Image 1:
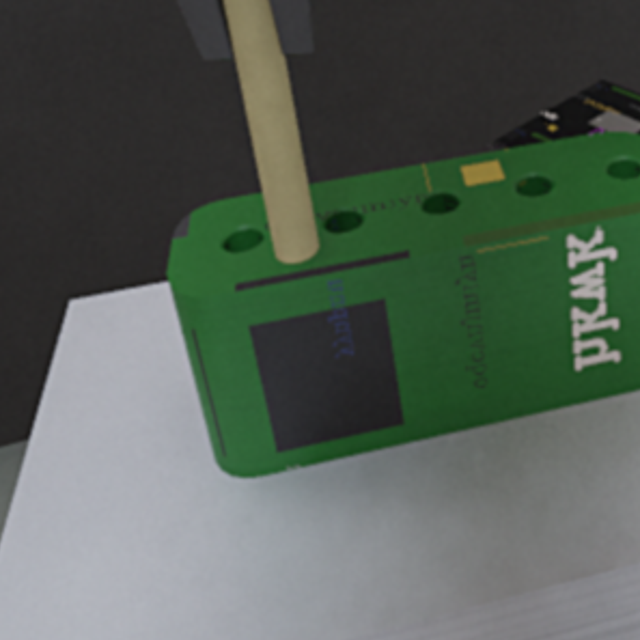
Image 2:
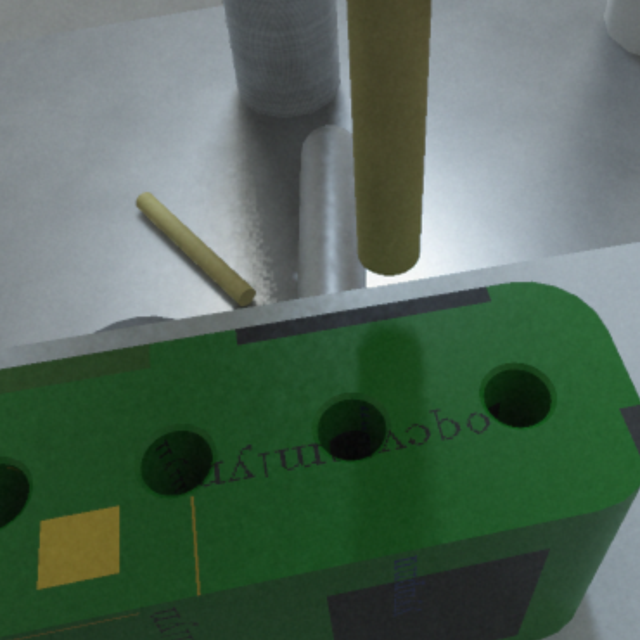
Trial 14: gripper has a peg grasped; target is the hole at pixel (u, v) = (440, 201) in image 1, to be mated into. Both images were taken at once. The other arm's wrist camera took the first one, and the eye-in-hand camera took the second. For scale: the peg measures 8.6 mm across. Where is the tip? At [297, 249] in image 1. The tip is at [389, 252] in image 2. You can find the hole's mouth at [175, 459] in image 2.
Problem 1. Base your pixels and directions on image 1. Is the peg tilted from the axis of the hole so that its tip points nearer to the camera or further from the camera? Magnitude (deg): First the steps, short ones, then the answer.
If it were straight, the peg would be seen about 55° from end-on
It's seen about 55° from end-on
Its rear end leans 55 - 55 = 0°
=> 0°
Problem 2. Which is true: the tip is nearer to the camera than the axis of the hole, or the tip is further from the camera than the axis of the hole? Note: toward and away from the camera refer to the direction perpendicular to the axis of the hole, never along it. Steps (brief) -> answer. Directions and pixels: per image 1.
Image 1: tip at [297, 249], hole at [440, 201]
Image 2: tip at [389, 252], hole at [175, 459]
Let g be the gap along the axis, d the offset away from image 1's camera, and s the offset to the right in image 1
s ≈ -31.5 mm
In image 1 it looks -5.4 mm out along the axis: 0.83 g + 0.56 d + 0.04 s = -5.4
In image 2 it looks 13.5 mm out along the axis: 0.5 g - 0.83 d + 0.24 s = 13.5
Solving: g = 8.6 mm, d = -20.2 mm
=> Nearer
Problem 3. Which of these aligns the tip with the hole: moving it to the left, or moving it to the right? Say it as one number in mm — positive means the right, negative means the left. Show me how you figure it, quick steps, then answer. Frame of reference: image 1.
Tip at [297, 249], hole at [440, 201]
Gap along the axis ≈ 8.8 mm
Pushed straight in, it lands at [304, 284]
Its miss has a component of 147.1 px to the left
Scale that way ≈ 4.67 px/mm
Offset = 147.1 / 4.67 = 31.5 mm
=> 31.5
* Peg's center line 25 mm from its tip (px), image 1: [276, 143]
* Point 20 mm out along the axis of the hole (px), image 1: [431, 126]
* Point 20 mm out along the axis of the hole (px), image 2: [139, 372]
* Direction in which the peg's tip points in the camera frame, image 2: [0.00, 0.64, 0.77]
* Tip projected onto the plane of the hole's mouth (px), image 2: [389, 292]
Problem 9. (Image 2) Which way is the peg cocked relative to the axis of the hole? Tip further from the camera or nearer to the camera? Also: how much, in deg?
0°
